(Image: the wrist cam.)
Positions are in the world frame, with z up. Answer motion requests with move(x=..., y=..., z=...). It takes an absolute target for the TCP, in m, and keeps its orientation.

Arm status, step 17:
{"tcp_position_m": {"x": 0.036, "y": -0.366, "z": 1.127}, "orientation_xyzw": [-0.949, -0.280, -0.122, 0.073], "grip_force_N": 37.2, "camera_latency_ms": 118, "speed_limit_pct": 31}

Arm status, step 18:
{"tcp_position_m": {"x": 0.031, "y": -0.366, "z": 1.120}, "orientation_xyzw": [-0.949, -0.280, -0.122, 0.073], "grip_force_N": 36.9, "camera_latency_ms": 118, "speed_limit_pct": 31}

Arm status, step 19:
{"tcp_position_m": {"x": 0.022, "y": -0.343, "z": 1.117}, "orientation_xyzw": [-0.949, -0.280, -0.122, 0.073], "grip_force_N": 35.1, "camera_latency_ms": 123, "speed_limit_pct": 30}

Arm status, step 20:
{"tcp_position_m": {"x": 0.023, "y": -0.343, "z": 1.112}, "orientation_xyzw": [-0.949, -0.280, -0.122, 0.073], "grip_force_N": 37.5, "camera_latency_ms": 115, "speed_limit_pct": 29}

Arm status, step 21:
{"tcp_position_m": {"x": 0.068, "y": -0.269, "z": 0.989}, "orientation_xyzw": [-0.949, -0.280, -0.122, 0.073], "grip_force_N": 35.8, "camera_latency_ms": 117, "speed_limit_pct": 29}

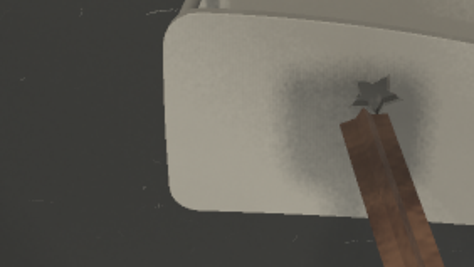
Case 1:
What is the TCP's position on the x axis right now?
0.068

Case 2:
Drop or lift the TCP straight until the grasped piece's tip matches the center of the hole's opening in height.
move(x=0.068, y=-0.269, z=0.977)

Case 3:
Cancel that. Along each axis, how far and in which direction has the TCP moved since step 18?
{"x": 0.037, "y": 0.097, "z": -0.131}
